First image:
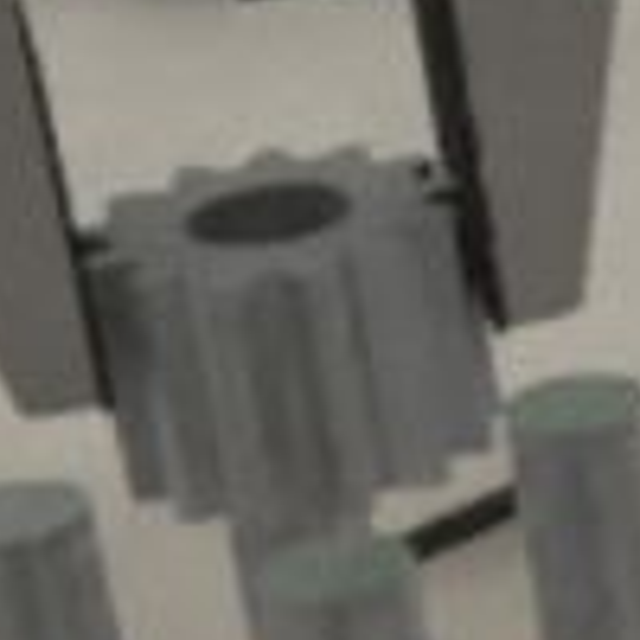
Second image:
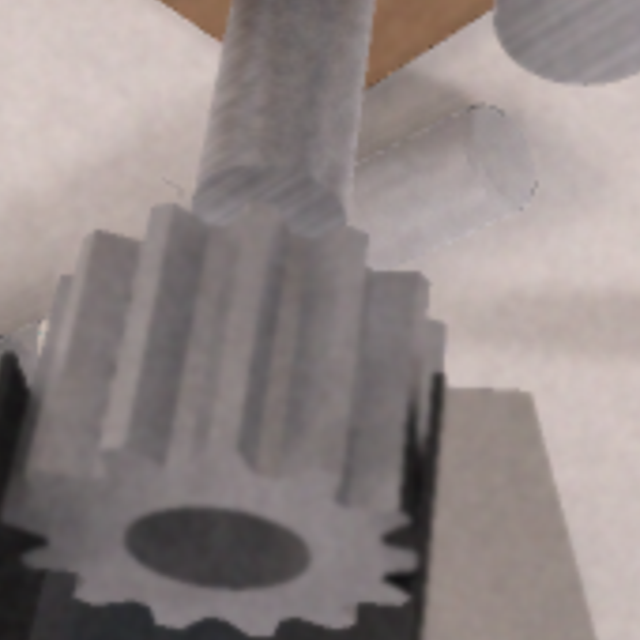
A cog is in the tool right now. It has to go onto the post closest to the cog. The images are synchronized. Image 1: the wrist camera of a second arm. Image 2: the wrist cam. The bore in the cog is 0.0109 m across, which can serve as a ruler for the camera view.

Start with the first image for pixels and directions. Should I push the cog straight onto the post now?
Yes. It's lined up and straight, so guide it straight on.
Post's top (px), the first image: [334, 565]
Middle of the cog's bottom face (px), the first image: [314, 447]
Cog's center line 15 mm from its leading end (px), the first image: [272, 231]
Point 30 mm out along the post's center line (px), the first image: [250, 134]
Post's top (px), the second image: [269, 214]
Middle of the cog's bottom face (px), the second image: [254, 319]
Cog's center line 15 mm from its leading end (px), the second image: [220, 532]
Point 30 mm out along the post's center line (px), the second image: [200, 636]
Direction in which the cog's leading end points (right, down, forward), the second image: [0.04, -0.81, 0.59]
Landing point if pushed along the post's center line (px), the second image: [271, 214]
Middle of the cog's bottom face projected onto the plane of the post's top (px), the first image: [337, 565]
